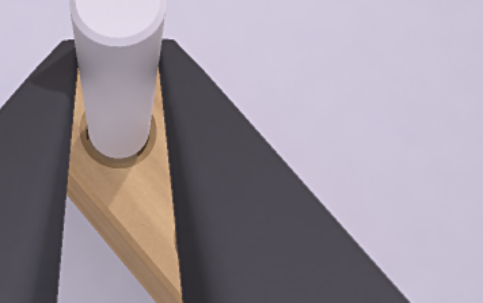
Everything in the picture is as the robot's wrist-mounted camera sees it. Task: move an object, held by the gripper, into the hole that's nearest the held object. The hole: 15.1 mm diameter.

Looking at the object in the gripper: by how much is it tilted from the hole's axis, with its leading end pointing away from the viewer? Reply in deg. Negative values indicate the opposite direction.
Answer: +2
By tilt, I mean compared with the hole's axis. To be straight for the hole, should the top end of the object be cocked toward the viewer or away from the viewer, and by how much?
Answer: Away from the viewer, 2°
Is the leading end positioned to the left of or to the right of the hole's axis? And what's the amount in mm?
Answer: 0.0 mm
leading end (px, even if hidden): (118, 129)
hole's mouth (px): (118, 129)
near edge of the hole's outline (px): (108, 160)
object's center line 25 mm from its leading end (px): (118, 93)
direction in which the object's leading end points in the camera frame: [-0.02, 0.43, 0.90]
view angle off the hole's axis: 17 degrees
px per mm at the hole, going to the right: 4.3
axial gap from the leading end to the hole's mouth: 0.7 mm
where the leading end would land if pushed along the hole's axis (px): (118, 130)
